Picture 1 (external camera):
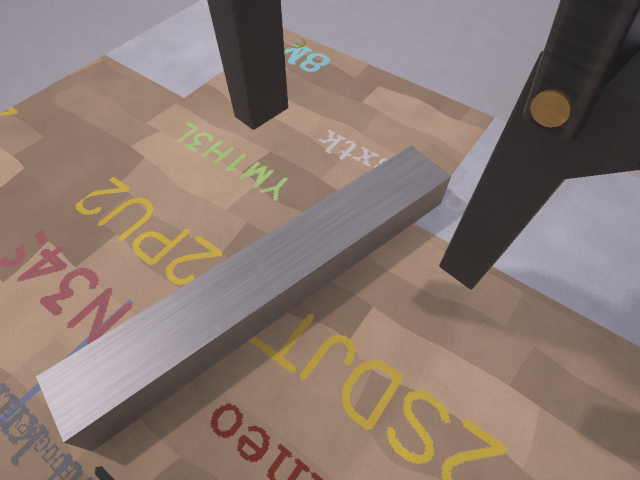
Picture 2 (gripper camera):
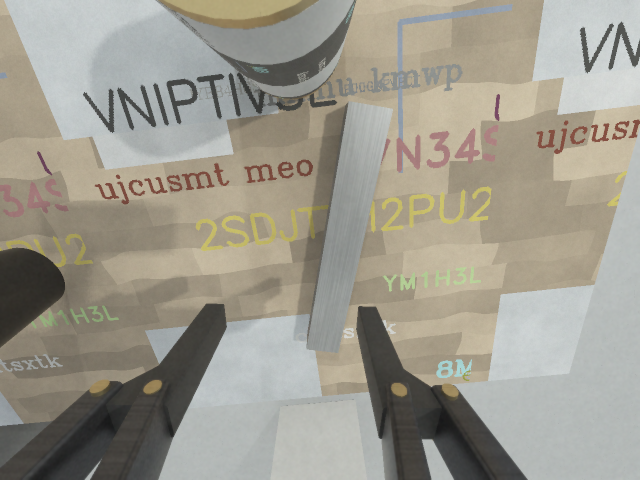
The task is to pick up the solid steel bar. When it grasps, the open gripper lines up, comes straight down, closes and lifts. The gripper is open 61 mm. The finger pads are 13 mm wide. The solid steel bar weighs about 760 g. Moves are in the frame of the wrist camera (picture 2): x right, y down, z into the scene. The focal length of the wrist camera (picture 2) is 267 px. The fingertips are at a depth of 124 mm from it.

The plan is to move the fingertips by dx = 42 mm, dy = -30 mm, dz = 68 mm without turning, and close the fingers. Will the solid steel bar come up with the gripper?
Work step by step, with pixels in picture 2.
Open fingertips: (317, 247) and (401, 249)
Their height above the table: 14 mm
Way in: clear.
The fingers overlap it by 7 mm from their tips.
Width at the pads: 26 mm
Once gripped, the pads press on it head-on.
Weight: about 760 g
Center of mass: (341, 243), 2 mm horizontally from the middle of where it's gripped
The pads can hold that.
Answer: Yes

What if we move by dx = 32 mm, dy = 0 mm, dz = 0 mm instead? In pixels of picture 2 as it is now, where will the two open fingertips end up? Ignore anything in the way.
(293, 316) and (424, 318)

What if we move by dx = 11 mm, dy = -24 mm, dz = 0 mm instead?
(250, 263) and (381, 265)

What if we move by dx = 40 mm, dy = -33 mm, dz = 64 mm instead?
(315, 243) and (401, 245)

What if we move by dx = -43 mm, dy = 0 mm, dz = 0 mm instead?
(133, 316) and (265, 318)
